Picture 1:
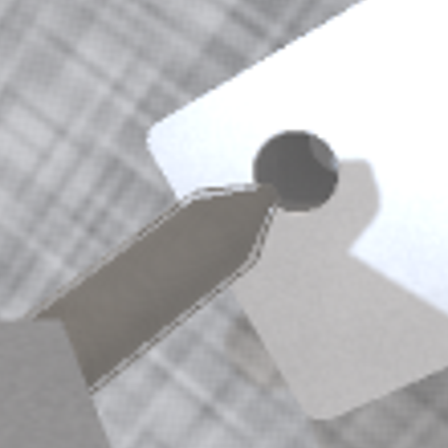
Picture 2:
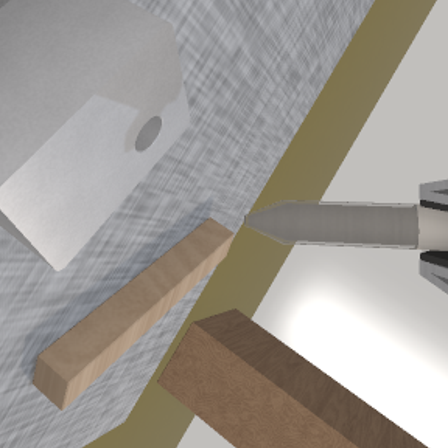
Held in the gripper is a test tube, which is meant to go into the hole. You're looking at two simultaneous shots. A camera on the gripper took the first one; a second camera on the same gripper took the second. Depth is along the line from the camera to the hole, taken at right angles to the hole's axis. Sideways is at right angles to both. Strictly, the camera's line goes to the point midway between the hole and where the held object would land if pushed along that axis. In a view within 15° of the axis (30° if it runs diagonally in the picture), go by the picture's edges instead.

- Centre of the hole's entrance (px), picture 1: (295, 172)
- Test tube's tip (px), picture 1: (270, 192)
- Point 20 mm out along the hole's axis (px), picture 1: (257, 197)
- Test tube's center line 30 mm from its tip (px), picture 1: (85, 333)
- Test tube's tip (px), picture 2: (244, 220)
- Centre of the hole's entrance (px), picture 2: (149, 134)
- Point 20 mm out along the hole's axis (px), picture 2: (212, 173)
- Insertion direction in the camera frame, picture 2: [-0.81, -0.46, 0.36]
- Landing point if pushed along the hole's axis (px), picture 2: (135, 149)
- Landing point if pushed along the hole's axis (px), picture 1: (332, 151)
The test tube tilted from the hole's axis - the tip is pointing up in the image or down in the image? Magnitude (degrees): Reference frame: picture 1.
Up, 21 degrees
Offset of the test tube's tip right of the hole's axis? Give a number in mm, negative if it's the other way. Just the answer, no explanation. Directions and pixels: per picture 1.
4.4
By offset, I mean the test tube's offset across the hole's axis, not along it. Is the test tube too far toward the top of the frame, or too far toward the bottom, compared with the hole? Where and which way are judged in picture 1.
Too far toward the top
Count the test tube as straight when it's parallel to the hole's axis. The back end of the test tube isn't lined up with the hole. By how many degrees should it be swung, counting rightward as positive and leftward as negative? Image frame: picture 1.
+21°
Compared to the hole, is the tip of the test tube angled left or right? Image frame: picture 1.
Right.
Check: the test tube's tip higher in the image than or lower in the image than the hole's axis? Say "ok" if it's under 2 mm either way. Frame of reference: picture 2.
Lower
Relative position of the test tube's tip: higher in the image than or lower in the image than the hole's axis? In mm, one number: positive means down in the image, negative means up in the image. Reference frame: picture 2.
5.1
